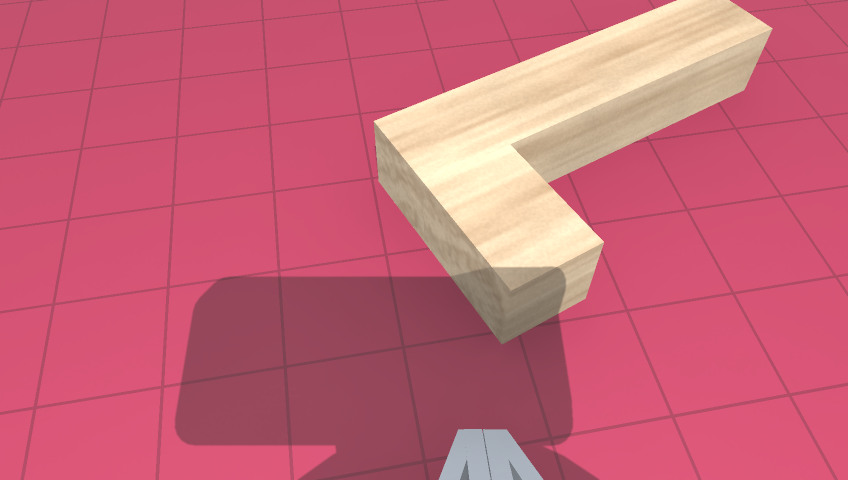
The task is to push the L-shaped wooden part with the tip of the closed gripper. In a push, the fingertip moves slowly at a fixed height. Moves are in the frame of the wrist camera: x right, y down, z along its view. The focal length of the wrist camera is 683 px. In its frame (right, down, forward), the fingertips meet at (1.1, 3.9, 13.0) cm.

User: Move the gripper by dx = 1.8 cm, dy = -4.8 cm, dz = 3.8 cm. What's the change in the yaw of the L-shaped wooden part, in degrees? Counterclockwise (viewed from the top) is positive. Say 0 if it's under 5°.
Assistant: 0

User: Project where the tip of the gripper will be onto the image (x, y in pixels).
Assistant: (542, 203)

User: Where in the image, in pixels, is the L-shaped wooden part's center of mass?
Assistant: (563, 132)

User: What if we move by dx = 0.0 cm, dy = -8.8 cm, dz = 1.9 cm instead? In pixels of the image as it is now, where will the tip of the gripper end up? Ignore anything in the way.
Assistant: (474, 14)

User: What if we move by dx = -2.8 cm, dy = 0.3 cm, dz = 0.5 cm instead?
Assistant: (340, 453)

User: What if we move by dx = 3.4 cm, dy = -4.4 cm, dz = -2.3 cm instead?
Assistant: (708, 211)

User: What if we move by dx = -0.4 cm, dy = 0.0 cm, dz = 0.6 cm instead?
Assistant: (459, 437)
